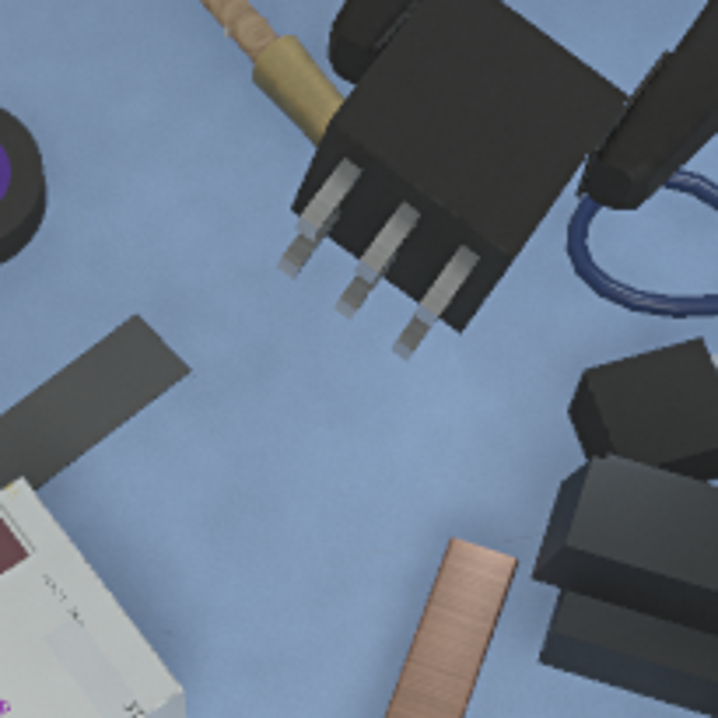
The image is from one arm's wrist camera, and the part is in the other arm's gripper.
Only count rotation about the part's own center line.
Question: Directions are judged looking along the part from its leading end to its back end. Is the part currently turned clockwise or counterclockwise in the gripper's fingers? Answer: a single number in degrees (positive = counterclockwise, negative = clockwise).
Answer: -14

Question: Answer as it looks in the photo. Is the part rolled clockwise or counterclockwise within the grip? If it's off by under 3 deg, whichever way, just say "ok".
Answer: Clockwise
